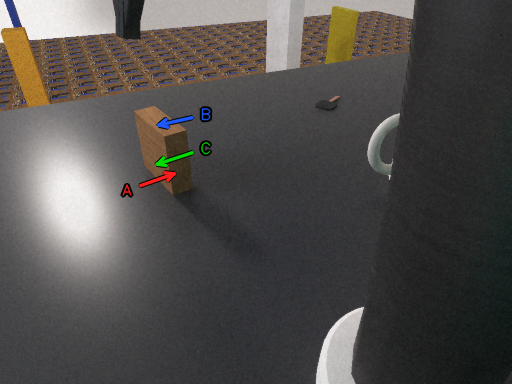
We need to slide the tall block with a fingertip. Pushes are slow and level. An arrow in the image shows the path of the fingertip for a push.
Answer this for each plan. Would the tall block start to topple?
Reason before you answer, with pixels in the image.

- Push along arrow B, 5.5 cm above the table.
Center of mass: [163, 149]
Path: [191, 117] to [159, 124]
The push is 5.5 cm up, and the edge of the base is 1.0 cm past the center of mass.
Tipping takes table friction over about 0.2, and most tables have more.
Answer: Yes.
